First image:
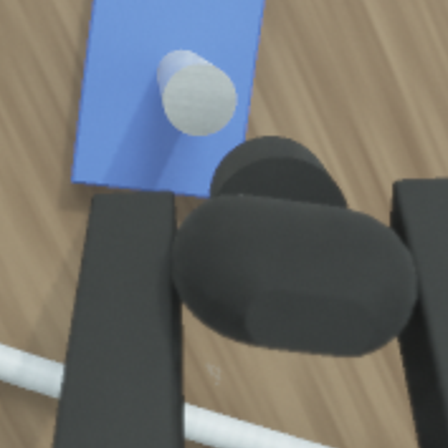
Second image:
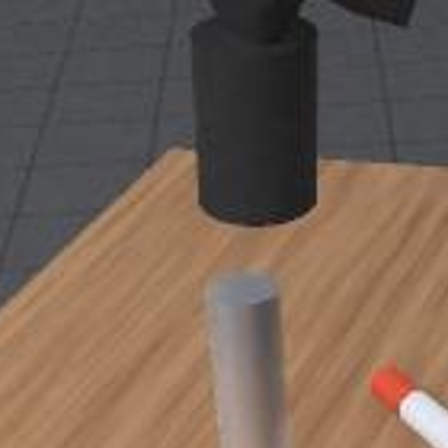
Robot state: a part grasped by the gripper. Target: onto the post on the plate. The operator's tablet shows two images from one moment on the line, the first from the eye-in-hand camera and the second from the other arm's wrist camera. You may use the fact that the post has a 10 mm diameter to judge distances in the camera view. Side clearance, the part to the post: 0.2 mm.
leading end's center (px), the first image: [270, 195]
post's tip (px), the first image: [199, 99]
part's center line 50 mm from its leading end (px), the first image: [298, 287]
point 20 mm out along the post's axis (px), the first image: [208, 112]
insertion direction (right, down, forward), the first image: [-0.15, -0.24, 0.96]
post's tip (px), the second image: [242, 288]
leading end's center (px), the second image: [257, 201]
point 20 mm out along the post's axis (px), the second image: [229, 132]
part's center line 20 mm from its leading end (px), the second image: [253, 47]
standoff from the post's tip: 5.4 mm
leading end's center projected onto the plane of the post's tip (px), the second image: [260, 240]
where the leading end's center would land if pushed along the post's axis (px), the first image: [265, 189]
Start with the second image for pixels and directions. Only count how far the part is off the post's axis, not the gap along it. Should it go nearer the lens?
Yes
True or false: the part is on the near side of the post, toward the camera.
False
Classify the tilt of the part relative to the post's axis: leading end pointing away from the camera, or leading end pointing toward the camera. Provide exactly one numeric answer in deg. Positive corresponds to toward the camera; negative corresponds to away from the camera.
-2
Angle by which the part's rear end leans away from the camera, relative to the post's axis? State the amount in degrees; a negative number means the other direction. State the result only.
-2
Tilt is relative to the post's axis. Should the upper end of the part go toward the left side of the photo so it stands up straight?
Yes
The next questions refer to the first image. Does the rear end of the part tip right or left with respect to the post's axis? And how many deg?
left, 4 degrees
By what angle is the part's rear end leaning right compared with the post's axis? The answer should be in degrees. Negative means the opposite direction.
-4
